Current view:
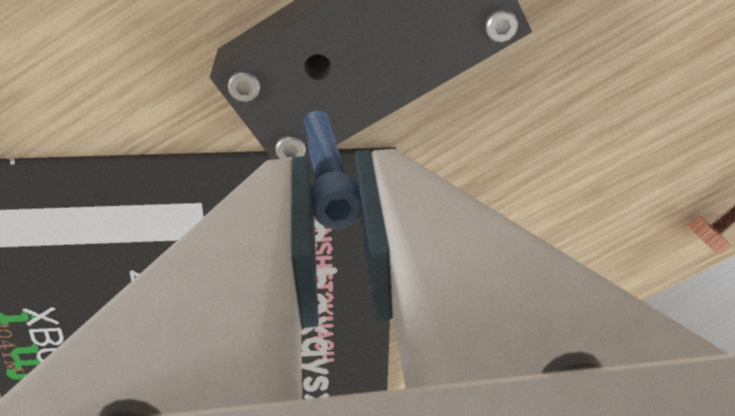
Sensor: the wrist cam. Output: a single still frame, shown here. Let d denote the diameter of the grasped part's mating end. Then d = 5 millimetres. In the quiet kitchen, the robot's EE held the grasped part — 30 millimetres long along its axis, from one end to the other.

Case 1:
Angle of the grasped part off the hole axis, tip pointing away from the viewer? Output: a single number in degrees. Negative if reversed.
-2
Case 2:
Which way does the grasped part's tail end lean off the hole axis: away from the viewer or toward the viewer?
away
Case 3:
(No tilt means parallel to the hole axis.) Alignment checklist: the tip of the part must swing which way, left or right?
right
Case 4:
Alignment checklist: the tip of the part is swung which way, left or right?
left
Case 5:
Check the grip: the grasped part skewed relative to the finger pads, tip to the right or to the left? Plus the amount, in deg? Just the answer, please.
5 degrees left
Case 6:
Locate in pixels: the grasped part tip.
(316, 122)
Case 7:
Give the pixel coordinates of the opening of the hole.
(317, 67)
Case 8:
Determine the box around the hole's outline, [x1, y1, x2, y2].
[304, 54, 331, 79]
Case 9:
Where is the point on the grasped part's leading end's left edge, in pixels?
(303, 123)
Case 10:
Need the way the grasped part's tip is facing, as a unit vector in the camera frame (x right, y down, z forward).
[-0.17, -0.54, 0.83]
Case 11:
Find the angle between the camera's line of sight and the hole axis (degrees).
20
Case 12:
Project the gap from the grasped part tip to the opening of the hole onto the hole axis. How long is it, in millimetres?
29.1 mm
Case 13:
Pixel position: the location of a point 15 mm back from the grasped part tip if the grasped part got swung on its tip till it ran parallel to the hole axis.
(318, 159)
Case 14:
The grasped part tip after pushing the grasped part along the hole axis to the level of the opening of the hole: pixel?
(313, 67)
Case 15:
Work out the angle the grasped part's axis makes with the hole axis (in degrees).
5
